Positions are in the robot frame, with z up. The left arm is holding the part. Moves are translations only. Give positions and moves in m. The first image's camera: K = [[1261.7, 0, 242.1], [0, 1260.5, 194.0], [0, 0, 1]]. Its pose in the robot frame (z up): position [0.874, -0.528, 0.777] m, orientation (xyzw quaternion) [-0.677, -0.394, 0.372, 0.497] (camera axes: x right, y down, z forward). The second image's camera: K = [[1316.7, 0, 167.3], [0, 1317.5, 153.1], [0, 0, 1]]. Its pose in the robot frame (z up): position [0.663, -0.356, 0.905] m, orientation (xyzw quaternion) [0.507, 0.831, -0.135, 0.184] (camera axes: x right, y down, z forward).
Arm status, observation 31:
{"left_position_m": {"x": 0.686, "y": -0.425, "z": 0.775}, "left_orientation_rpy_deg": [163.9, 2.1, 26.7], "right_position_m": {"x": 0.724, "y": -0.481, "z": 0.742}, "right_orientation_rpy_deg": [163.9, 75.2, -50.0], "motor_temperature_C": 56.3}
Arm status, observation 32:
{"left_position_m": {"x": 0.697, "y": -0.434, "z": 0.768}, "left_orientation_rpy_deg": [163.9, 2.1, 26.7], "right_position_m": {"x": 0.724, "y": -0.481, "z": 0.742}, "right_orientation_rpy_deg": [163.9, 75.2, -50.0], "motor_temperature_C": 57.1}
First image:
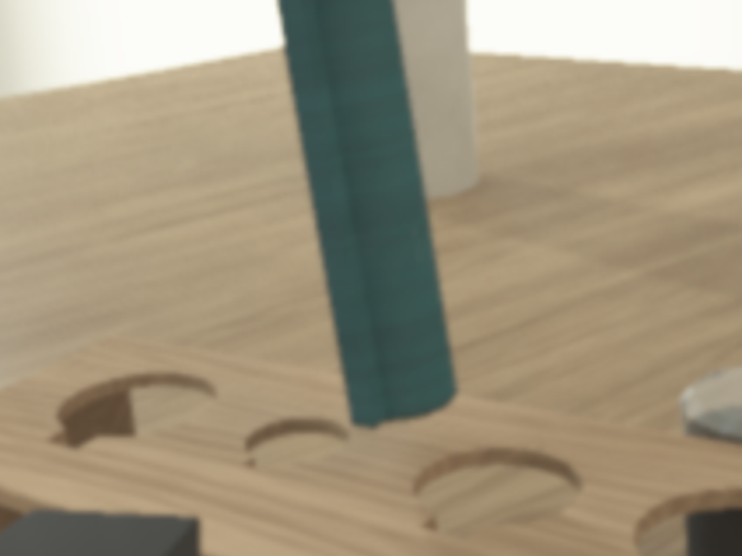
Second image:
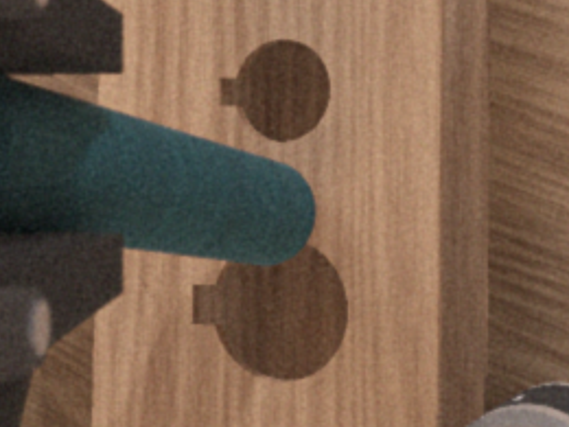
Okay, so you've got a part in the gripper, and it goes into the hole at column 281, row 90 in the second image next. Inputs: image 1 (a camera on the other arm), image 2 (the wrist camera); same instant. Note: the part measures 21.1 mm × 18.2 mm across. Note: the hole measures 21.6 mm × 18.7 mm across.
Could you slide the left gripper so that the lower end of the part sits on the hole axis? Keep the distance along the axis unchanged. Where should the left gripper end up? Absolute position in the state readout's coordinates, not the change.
{"x": 0.678, "y": -0.446, "z": 0.768}
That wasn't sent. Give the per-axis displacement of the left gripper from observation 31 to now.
{"x": 0.011, "y": -0.009, "z": -0.007}
